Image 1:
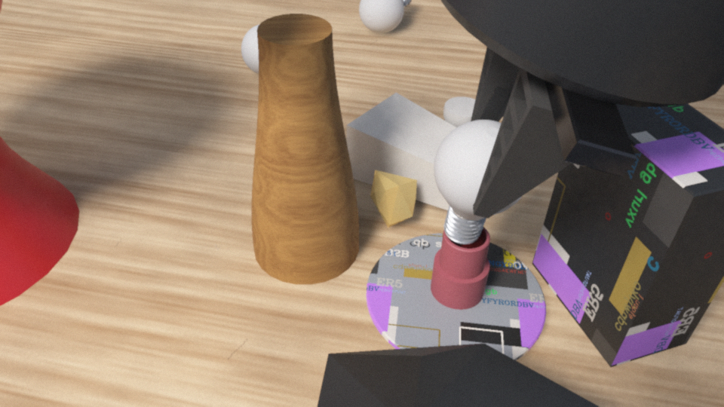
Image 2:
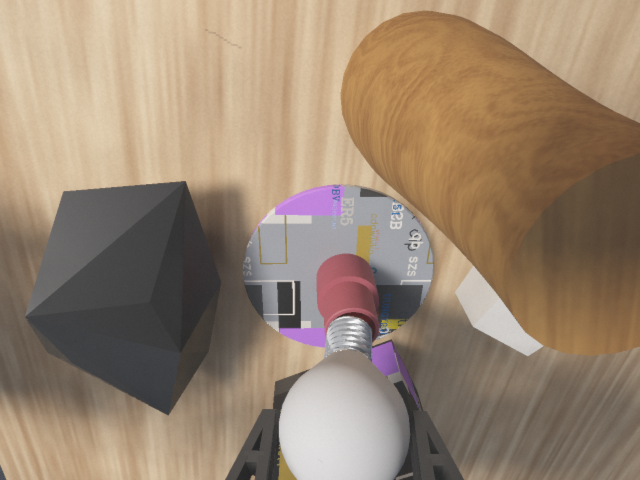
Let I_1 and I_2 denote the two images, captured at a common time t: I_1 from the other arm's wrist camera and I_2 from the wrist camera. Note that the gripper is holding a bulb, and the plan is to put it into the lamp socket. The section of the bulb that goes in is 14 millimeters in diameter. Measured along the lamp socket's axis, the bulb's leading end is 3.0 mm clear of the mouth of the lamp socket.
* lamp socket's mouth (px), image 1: (466, 234)
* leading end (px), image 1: (461, 230)
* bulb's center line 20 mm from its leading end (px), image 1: (473, 193)
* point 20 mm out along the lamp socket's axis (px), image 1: (474, 193)
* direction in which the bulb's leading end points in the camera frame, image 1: [-0.08, 0.66, 0.75]
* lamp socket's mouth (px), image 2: (352, 330)
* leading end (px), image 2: (349, 331)
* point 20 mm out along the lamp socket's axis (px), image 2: (359, 378)
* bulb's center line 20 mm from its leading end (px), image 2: (346, 385)
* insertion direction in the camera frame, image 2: [-0.03, -0.48, 0.88]
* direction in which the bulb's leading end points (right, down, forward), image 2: [0.10, -0.55, 0.83]
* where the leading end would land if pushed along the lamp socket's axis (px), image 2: (348, 325)
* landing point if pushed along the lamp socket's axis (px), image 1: (460, 236)
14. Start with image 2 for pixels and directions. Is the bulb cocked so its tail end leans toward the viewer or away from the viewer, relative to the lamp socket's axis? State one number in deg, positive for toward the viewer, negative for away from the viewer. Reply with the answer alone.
-4
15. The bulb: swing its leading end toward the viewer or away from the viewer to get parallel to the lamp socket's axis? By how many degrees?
4 degrees away
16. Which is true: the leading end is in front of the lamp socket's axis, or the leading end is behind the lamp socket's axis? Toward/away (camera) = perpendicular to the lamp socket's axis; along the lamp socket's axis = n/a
in front
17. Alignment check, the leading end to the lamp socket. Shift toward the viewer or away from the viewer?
away
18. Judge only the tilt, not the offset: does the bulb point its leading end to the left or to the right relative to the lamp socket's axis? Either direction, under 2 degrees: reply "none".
right
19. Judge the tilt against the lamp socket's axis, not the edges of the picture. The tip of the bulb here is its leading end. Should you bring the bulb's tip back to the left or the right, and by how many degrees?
The left, 8°
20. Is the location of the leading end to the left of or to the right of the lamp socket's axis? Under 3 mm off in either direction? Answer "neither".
neither
